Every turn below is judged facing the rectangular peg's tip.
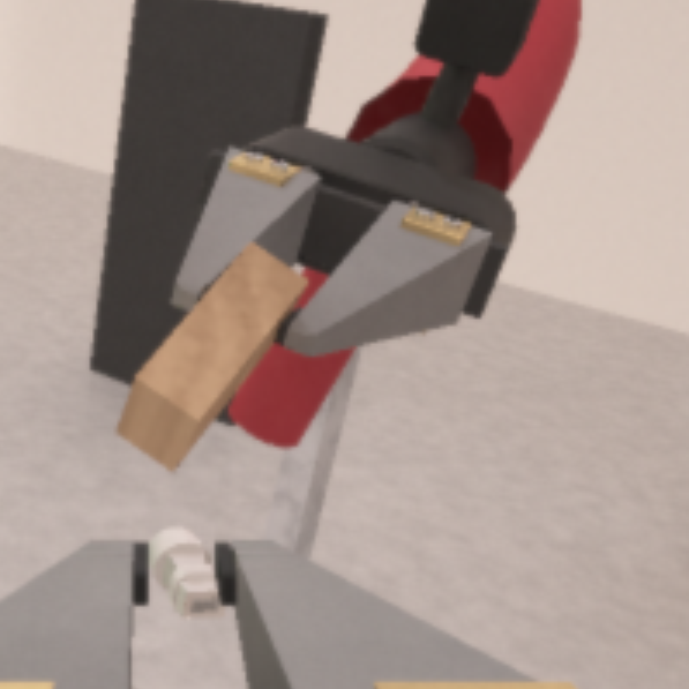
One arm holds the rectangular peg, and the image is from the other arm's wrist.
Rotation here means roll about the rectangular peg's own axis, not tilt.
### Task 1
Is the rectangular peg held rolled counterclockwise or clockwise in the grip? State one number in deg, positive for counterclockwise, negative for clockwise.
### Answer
-14
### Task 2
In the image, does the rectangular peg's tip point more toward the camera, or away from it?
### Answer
toward
